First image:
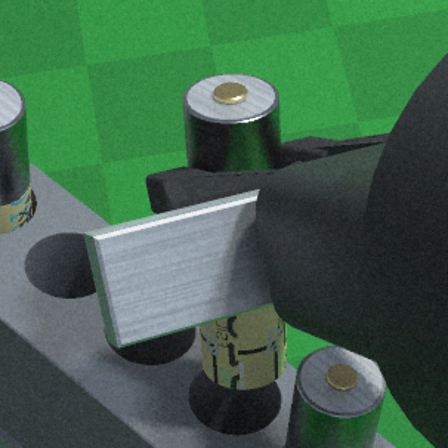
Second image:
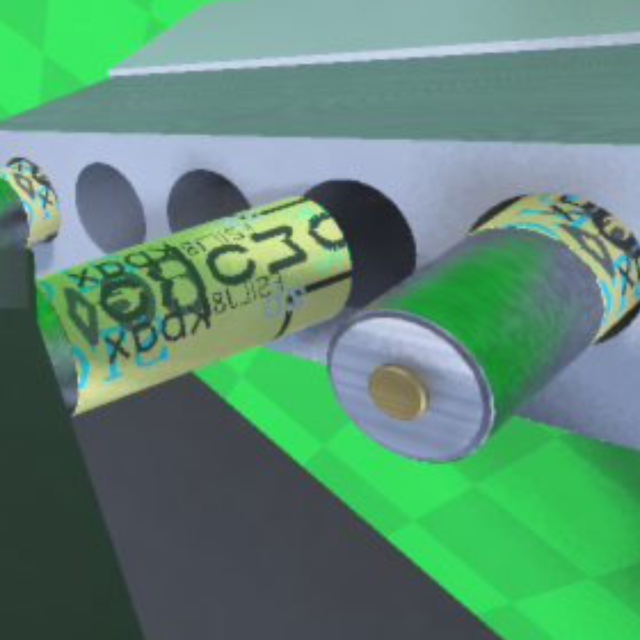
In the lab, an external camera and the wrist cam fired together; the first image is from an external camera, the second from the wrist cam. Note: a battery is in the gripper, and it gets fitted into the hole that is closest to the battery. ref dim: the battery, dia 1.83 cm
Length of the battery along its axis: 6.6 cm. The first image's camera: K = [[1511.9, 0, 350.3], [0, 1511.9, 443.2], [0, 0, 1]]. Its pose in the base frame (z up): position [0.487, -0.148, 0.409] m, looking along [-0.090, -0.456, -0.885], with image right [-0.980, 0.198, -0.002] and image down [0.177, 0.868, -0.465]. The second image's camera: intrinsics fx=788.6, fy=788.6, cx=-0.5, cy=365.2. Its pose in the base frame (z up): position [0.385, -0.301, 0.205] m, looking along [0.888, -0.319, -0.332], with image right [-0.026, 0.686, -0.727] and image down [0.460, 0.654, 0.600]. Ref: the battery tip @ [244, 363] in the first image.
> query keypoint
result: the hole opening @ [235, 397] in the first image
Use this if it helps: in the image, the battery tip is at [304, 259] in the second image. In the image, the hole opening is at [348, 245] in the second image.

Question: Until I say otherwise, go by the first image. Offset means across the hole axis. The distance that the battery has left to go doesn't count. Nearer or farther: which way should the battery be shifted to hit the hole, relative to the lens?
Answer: Nearer

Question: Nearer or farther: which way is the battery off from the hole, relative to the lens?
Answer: Farther

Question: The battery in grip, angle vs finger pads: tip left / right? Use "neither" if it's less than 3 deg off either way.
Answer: neither

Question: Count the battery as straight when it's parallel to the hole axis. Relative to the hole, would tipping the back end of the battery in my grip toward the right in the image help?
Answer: Yes

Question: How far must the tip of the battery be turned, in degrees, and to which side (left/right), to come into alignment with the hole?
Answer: 7.2 degrees, left

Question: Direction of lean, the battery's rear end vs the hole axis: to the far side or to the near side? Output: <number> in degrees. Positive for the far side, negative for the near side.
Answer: 11.1

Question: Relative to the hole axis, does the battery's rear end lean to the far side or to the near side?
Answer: far side

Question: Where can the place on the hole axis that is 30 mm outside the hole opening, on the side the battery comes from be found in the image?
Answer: [244, 308]

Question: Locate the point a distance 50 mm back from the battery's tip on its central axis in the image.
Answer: [234, 165]

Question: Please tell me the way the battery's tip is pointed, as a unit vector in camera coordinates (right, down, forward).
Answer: [-0.01, 0.74, 0.68]

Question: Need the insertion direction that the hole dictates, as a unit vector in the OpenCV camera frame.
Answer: [-0.13, 0.58, 0.80]

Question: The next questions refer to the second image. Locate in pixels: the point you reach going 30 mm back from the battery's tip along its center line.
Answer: [122, 322]

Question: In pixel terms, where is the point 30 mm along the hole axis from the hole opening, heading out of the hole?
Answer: [213, 331]

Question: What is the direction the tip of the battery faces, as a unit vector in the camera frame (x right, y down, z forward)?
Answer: [0.91, -0.32, 0.28]

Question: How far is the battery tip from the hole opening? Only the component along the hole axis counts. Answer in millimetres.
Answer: 10 mm

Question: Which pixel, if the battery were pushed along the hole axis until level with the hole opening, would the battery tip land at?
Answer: [348, 232]

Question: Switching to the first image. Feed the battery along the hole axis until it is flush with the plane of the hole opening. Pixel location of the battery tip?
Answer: [241, 392]

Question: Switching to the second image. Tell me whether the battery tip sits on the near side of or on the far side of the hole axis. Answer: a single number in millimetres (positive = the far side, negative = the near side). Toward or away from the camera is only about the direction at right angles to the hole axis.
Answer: -1

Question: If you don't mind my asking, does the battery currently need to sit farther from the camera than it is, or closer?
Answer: farther
